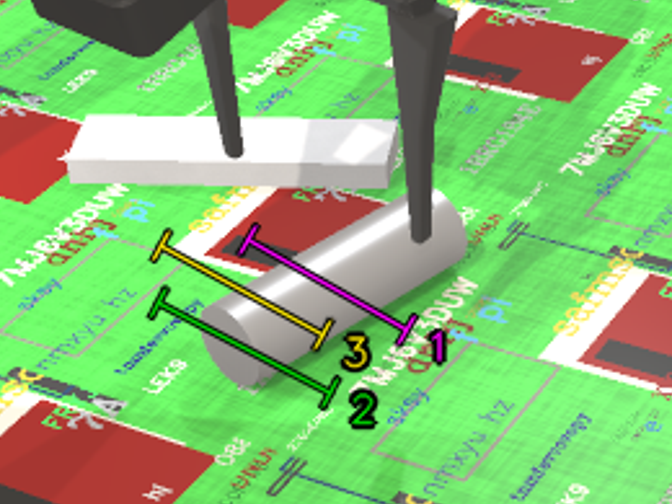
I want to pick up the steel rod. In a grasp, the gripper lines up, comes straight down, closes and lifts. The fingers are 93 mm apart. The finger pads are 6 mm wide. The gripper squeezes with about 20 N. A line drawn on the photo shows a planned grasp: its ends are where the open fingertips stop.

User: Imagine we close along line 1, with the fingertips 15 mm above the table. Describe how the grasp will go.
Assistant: It's held firmly, and lifts cleanly.
